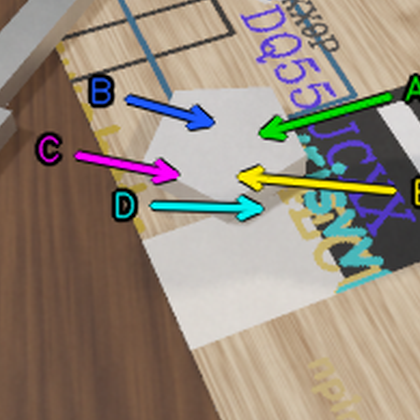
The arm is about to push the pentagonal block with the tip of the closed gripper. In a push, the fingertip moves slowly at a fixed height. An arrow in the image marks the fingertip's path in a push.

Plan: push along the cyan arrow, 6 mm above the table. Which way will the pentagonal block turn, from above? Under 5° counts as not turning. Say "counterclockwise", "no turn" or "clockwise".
counterclockwise
